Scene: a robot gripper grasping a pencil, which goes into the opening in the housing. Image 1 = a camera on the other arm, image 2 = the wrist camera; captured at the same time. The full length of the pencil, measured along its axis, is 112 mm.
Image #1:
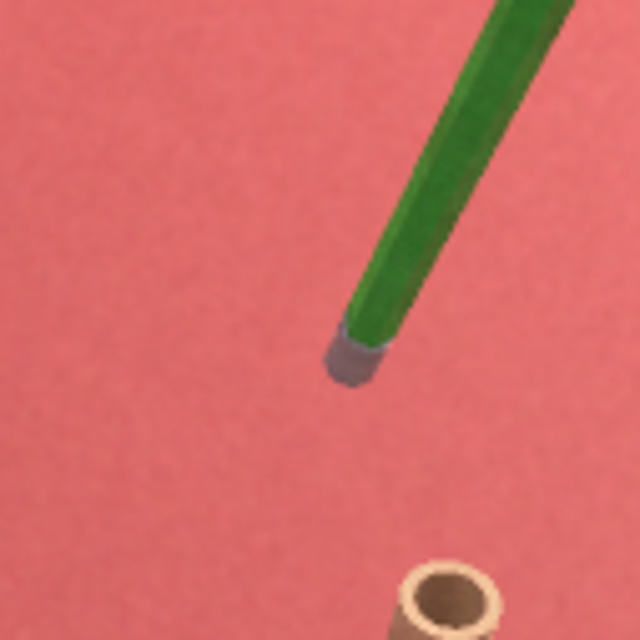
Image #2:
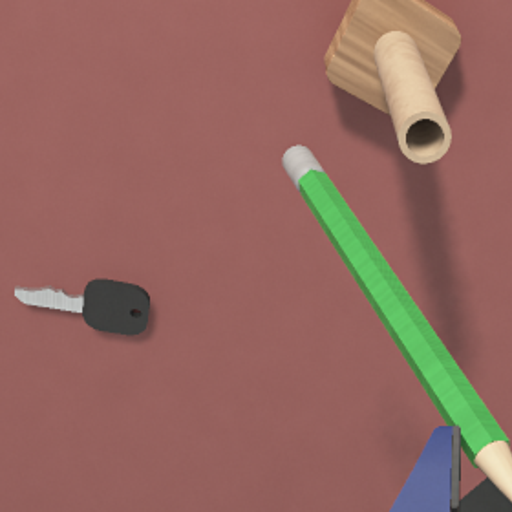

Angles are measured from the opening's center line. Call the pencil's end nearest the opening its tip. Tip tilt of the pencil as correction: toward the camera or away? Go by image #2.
As correction, the tip should be tilted 7° away from the camera.

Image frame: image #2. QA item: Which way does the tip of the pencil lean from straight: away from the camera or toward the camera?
The tip leans 7° toward the camera.

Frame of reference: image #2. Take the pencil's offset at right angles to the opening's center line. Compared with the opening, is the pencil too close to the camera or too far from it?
Too close

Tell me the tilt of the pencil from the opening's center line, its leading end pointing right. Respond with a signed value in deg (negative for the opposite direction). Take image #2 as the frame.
-15

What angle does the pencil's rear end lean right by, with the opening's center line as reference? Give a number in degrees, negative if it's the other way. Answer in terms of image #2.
+15
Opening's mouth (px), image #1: (450, 600)
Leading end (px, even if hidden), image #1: (348, 366)
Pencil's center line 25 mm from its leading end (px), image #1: (399, 267)
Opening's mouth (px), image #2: (425, 138)
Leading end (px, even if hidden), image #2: (296, 158)
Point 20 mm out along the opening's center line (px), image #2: (438, 176)
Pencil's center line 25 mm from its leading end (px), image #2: (335, 217)
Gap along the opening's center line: 13.0 mm
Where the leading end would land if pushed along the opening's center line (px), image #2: (293, 133)
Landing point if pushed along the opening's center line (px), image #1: (333, 434)

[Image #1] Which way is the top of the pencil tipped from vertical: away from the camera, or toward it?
toward

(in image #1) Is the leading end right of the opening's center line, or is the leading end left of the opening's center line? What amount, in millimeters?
Left, 21.1 mm

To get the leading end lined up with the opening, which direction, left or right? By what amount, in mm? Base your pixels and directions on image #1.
Right, 21.1 mm

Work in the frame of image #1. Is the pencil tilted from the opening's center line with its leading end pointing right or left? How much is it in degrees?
Left, 8°

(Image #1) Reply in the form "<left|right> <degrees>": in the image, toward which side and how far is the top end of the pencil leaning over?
right 8
